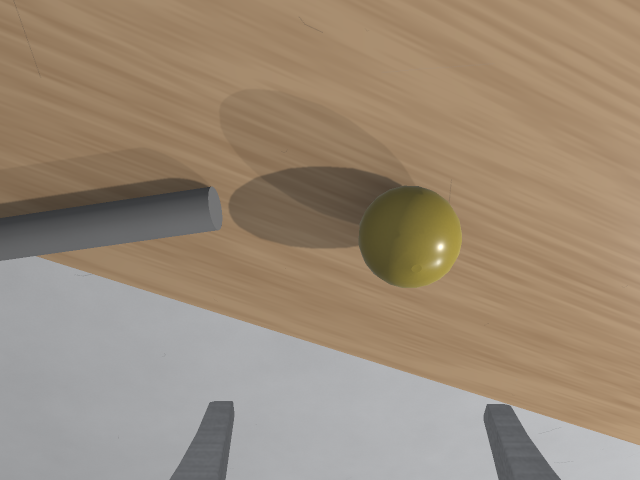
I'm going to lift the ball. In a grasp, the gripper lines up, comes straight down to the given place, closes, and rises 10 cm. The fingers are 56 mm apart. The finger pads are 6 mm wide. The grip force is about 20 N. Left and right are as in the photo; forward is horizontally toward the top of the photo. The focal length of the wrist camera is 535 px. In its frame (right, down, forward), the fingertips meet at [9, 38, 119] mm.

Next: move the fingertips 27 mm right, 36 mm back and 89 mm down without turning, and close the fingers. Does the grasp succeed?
No.

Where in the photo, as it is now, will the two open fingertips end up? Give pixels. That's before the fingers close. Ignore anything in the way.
[339, 278] and [480, 280]

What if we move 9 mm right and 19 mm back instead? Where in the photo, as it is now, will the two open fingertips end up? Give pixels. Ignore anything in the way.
[278, 458] and [508, 460]

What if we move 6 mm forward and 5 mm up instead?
[227, 408] and [496, 411]
